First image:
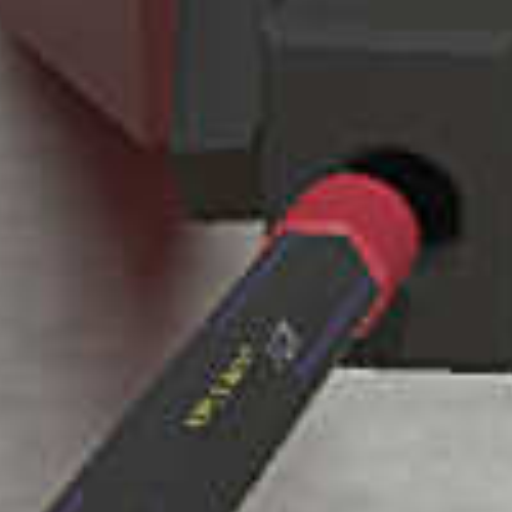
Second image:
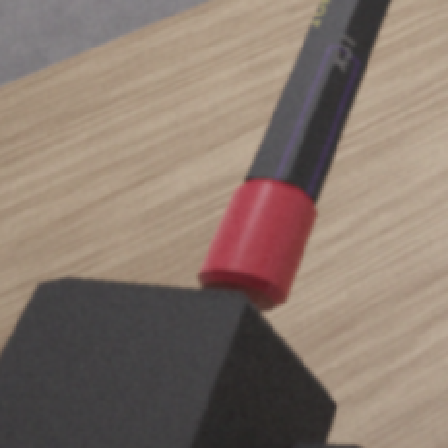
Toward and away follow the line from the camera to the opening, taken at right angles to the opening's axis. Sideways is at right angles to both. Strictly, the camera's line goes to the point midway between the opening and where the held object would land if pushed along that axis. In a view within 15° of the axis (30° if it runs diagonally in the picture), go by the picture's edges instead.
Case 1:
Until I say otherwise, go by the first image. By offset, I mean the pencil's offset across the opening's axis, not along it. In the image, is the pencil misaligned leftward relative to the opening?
Yes
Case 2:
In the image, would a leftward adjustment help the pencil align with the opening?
No
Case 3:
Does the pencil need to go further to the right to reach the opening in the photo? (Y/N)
Y
